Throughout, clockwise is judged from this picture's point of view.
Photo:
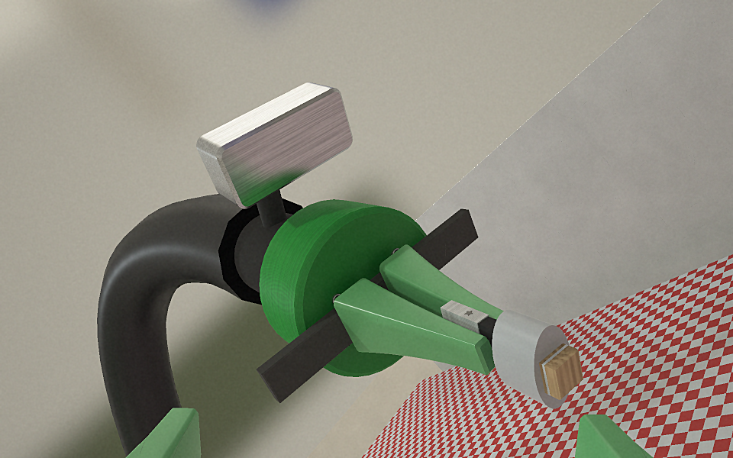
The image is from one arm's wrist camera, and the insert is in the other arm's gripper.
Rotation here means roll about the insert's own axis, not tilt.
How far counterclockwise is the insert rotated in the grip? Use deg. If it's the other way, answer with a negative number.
-7
